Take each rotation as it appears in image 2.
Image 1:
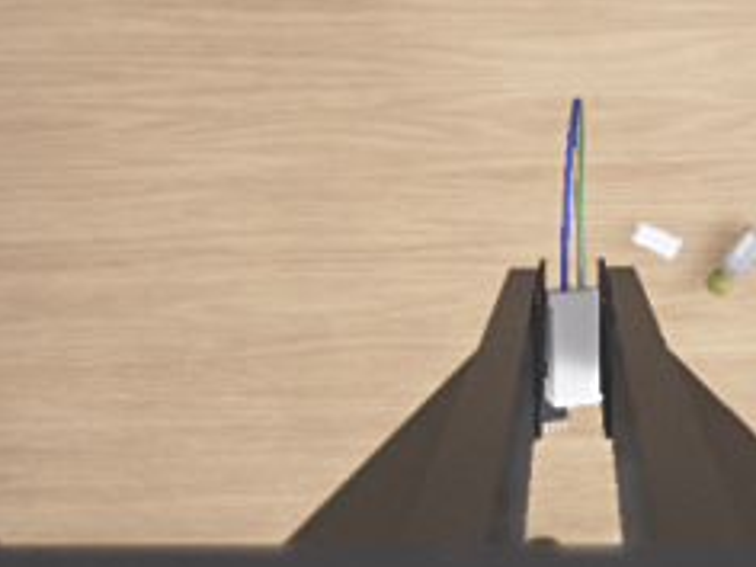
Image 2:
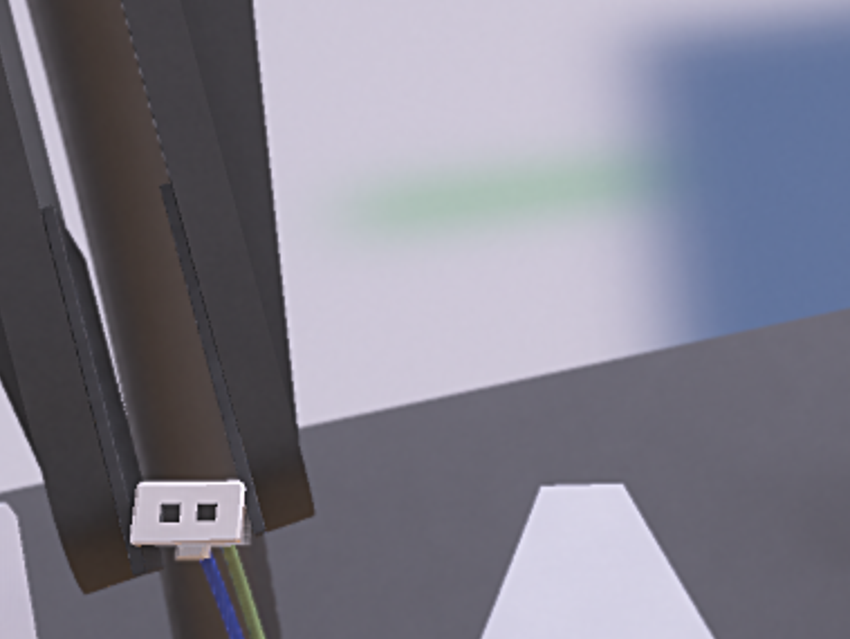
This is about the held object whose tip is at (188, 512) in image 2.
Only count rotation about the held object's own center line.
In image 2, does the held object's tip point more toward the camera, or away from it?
toward
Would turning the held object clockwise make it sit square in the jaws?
no
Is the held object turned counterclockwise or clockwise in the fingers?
clockwise
